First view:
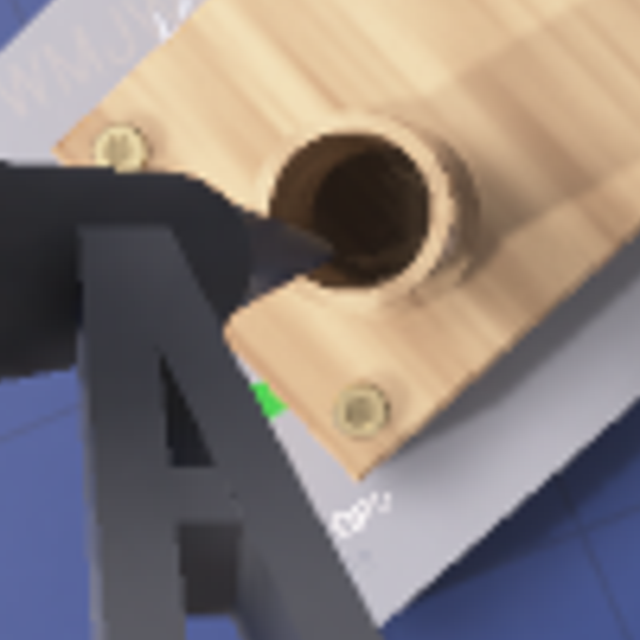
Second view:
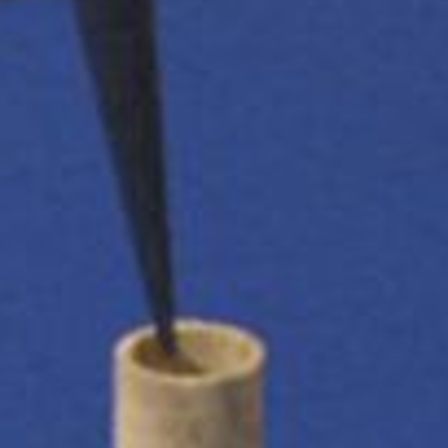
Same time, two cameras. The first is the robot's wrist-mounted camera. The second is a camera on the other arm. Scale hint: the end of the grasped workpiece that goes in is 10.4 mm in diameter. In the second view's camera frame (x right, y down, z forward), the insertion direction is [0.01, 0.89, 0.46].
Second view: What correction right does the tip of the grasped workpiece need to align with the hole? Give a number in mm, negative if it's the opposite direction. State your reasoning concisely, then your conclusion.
Tip at [169, 354], hole at [189, 352]
Gap along the axis ≈ 1.2 mm
Pushed straight in, it lands at [169, 364]
Its miss has a component of 20.0 px left
Scale that way ≈ 8.91 px/mm
Offset = 20.0 / 8.91 = 2.2 mm
So: 2.2
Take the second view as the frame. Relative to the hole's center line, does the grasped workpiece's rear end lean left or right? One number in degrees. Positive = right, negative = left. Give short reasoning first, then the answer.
Tip at [169, 354]
30 mm back along its center line: [128, 97]
If it were straight, that would be at [167, 93]
The difference has a component of 38.8 px left
At about 9.52 px/mm, that's 38.8 / 9.52 = 4.1 mm
Its rear end leans asin(4.1 / 30) = 8° that way, so its tip points right
So: -8
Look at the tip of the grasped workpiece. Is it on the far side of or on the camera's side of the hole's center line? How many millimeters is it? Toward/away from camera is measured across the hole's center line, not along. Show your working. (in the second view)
Tip at [169, 354], hole at [189, 352]
Gap along the axis ≈ 1.2 mm
Pushed straight in, it lands at [169, 364]
Its miss has a component of 12.2 px towards the camera
Scale that way ≈ 3.66 px/mm
Offset = 12.2 / 3.66 = 3.3 mm
So: camera's side, 3.3 mm
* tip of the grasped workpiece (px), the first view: [322, 251]
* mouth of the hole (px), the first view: [350, 211]
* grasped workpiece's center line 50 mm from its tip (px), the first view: [170, 260]
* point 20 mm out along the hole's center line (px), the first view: [335, 207]
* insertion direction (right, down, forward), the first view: [0.21, -0.05, 0.98]
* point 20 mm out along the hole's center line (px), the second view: [188, 184]
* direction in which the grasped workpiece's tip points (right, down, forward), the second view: [0.14, 0.87, 0.47]
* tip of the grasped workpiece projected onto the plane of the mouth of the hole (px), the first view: [323, 250]
